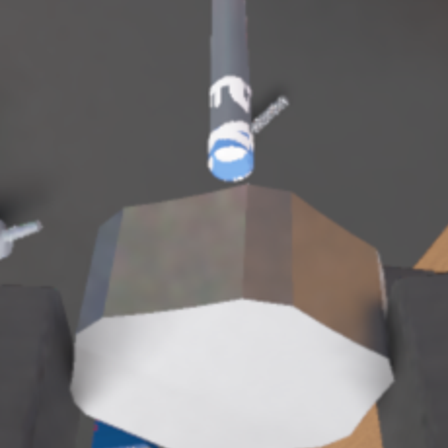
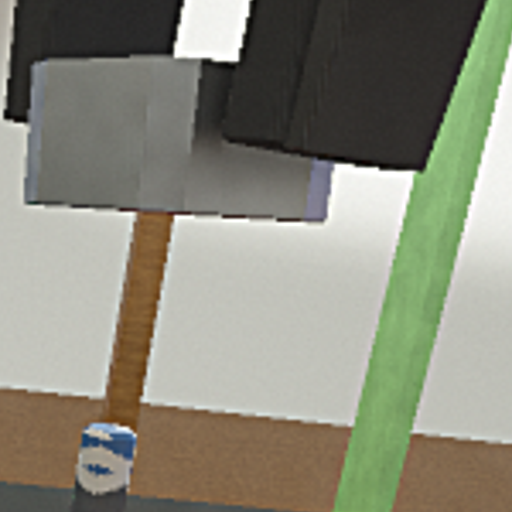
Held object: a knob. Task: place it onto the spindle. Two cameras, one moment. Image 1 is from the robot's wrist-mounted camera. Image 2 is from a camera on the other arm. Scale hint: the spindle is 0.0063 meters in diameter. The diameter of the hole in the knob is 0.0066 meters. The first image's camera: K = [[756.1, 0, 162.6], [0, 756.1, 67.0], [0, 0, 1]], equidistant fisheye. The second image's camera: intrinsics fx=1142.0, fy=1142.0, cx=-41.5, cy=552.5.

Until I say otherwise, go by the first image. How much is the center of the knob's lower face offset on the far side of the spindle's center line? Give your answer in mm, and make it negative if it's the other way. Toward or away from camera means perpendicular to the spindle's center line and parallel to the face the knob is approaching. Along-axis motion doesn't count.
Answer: -4

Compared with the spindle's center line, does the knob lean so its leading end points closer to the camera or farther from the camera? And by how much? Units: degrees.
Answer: 3° closer

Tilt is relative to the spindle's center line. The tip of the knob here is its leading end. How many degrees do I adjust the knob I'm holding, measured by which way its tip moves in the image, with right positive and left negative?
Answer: -3°
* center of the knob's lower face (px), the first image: [232, 285]
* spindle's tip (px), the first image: [231, 167]
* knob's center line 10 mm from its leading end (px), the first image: [227, 359]
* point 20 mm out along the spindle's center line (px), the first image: [232, 275]
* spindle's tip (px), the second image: [111, 428]
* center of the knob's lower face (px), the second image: [175, 213]
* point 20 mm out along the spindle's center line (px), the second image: [141, 253]
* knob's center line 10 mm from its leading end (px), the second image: [186, 117]
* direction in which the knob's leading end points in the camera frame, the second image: [-0.06, 0.95, 0.30]
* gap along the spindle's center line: 25 mm
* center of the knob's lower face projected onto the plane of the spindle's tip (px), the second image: [136, 429]
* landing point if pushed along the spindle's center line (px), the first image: [231, 147]

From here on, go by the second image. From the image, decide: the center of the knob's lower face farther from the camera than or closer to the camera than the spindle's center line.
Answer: farther

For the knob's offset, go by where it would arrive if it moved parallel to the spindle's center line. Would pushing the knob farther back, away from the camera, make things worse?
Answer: Yes
